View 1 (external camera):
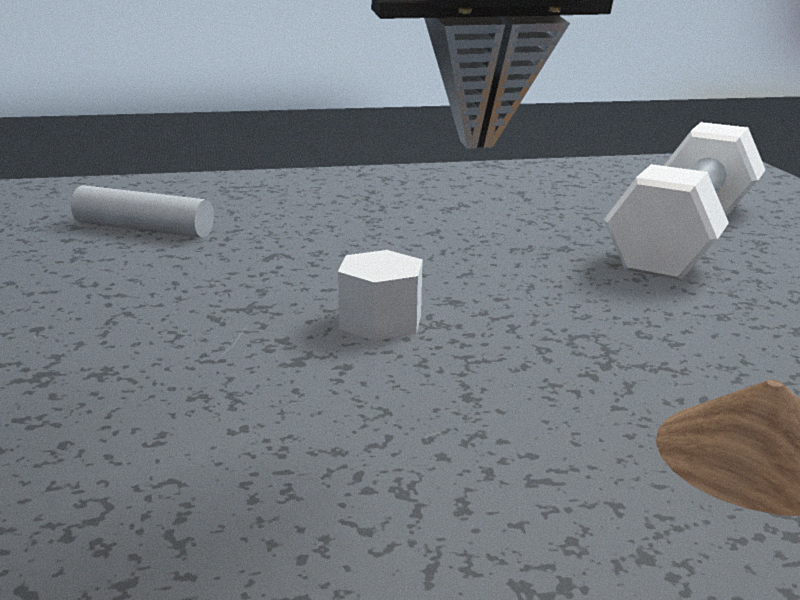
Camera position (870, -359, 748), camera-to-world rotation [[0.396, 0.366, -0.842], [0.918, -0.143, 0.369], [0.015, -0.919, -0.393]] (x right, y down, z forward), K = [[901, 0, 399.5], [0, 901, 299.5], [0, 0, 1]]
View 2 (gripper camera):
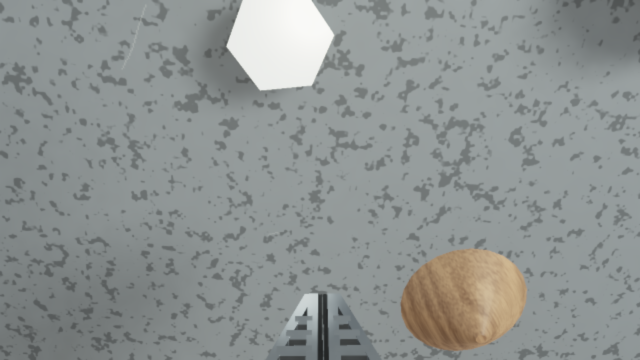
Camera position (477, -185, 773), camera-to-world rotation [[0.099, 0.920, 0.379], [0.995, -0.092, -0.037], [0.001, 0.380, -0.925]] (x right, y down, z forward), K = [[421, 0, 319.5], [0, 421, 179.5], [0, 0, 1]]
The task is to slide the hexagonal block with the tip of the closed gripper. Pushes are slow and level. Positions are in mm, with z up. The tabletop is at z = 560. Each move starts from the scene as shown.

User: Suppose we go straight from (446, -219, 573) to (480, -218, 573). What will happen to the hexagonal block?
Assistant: It slides, and turns counterclockwise by about 20° (seen from above).

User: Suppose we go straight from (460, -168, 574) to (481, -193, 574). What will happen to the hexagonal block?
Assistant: It slides along with almost no turn.
